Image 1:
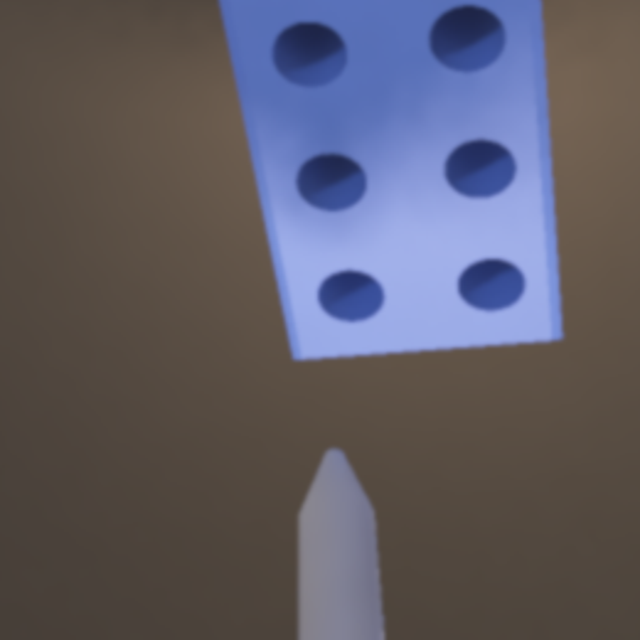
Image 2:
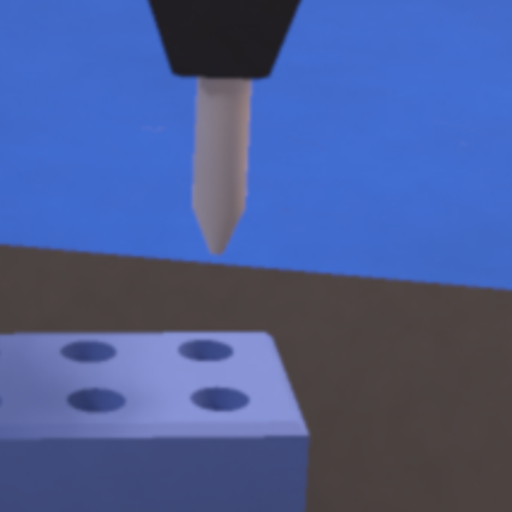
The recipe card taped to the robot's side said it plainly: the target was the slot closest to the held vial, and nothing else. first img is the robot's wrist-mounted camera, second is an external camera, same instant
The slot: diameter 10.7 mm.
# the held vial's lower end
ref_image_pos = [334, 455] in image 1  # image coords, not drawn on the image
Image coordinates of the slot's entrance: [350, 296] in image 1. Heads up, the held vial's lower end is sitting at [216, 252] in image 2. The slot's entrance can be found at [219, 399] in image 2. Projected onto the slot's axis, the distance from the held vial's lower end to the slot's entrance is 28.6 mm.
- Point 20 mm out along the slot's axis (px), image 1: [346, 406]
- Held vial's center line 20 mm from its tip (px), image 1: [340, 623]
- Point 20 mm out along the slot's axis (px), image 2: [224, 295]
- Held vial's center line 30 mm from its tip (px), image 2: [224, 84]
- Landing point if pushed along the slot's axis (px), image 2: [210, 401]
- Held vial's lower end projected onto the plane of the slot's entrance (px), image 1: [342, 288]
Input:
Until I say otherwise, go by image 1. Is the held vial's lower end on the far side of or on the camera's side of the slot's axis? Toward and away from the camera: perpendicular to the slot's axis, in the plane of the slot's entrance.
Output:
Camera's side
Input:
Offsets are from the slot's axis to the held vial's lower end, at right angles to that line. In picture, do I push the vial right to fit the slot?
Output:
Yes
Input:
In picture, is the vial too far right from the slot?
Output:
No
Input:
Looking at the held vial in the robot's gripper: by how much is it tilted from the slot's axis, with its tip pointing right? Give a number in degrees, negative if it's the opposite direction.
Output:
-4.7
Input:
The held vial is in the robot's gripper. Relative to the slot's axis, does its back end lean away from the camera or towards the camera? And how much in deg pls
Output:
Away, 0.1°
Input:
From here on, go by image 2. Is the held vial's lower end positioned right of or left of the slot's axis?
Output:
Left
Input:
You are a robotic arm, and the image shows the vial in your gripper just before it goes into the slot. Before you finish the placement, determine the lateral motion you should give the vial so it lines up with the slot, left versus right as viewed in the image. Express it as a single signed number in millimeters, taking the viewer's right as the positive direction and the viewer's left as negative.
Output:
+1.6 mm
